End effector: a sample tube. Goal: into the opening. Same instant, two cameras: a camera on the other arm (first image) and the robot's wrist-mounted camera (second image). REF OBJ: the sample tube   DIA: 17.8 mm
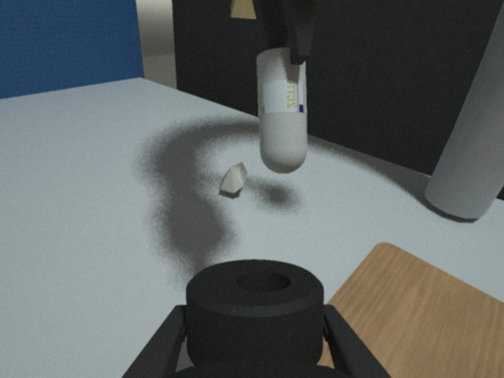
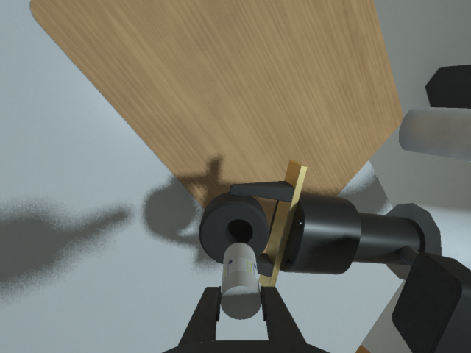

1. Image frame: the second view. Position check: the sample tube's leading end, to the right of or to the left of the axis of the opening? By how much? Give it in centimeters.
0.0 cm
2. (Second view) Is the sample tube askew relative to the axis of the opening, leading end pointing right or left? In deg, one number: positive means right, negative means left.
0
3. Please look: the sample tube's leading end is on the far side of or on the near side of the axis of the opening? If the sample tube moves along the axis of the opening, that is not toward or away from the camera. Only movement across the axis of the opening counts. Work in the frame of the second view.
near side
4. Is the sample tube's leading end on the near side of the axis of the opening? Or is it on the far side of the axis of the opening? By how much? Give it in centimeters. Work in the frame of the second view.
near side, 0.8 cm
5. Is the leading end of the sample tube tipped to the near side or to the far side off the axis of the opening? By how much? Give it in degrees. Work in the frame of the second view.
near side, 2°
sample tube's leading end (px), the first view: [283, 173]
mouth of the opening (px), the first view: [263, 280]
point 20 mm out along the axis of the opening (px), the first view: [263, 229]
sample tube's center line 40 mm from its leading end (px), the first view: [281, 65]
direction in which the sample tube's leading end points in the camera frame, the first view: [0.04, 1.00, 0.08]
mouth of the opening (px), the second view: [238, 232]
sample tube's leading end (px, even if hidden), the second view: [239, 250]
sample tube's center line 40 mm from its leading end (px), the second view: [240, 298]
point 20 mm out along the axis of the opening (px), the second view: [239, 245]
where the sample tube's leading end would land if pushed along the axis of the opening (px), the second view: [238, 222]
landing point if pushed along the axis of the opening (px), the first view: [283, 278]
